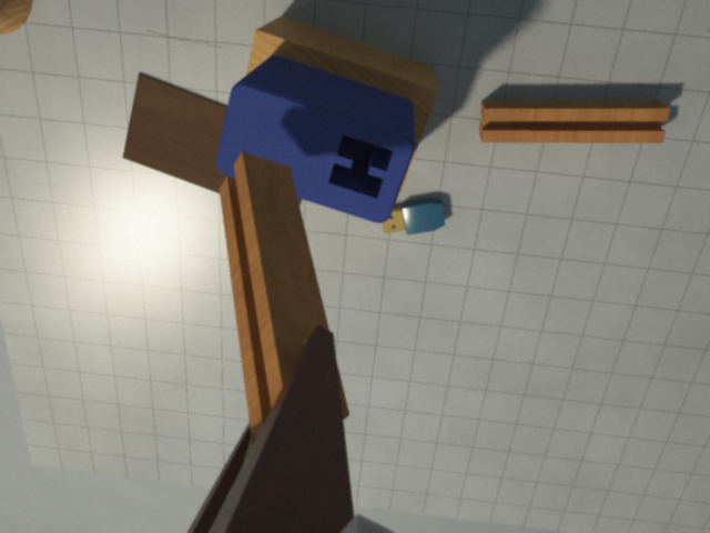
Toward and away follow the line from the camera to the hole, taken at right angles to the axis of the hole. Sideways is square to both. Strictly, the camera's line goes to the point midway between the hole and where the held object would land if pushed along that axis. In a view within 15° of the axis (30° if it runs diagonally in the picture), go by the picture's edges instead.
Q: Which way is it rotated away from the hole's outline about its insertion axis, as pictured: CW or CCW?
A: CW

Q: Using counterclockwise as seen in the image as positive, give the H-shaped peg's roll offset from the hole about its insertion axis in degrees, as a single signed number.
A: -14

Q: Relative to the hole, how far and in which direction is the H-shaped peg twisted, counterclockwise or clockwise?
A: It's twisted 14° clockwise.

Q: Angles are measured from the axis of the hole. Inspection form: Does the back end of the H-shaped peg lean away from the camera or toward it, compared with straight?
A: The back end leans 15° away from the camera.

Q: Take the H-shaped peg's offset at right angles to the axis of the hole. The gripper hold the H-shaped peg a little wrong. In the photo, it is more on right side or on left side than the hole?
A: Left side

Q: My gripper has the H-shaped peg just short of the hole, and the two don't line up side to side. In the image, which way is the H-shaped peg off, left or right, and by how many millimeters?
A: Left, 29.3 mm

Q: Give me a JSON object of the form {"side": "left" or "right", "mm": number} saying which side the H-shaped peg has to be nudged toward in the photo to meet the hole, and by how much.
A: {"side": "right", "mm": 29.3}

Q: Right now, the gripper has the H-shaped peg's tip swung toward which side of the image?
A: Left

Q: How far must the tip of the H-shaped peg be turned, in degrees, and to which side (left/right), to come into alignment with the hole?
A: 25 degrees, right

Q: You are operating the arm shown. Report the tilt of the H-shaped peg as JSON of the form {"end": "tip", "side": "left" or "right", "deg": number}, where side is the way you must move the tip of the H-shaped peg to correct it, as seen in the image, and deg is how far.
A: {"end": "tip", "side": "right", "deg": 25}
